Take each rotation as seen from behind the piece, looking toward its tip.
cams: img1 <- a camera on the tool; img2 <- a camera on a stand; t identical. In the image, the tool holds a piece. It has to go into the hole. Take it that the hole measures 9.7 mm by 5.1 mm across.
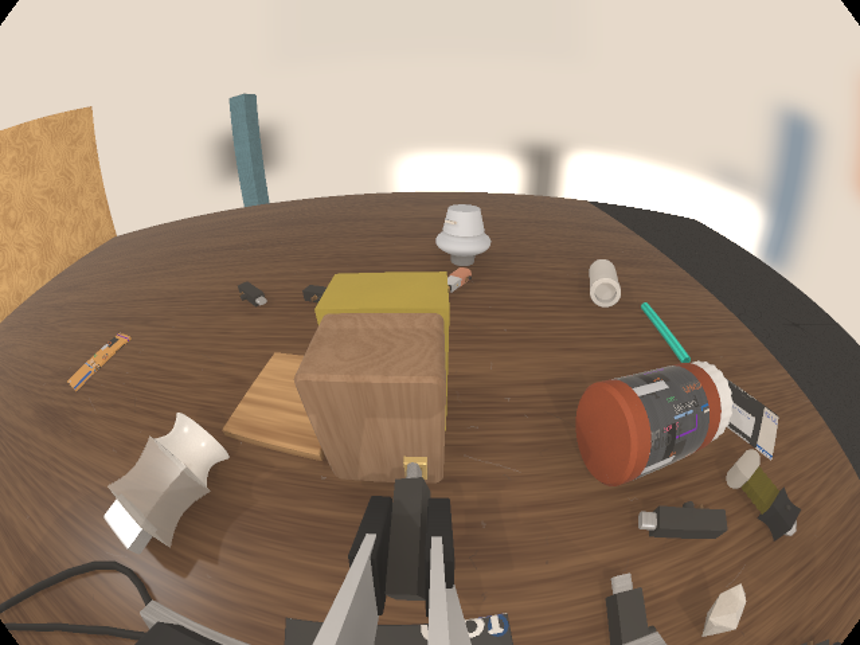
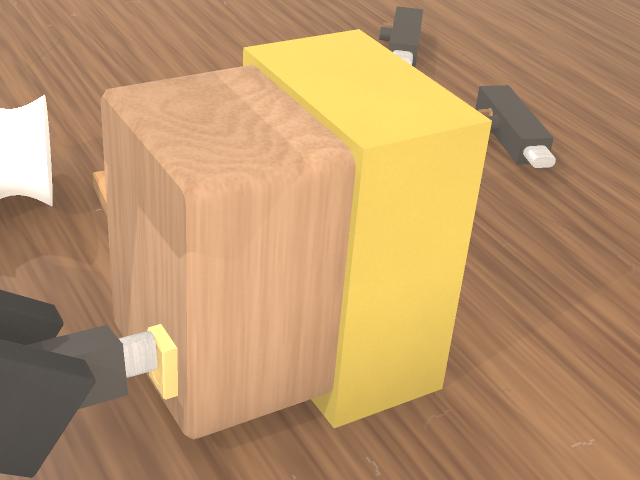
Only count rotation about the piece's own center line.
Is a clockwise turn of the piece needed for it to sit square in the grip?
Yes
